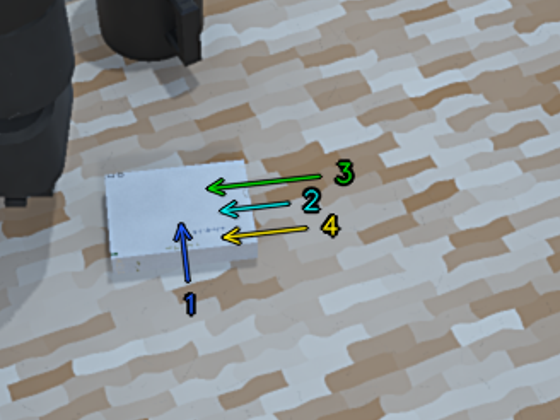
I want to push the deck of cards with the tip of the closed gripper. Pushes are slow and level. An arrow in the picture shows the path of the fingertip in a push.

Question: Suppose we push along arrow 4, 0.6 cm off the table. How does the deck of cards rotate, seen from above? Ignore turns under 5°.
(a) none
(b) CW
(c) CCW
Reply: b
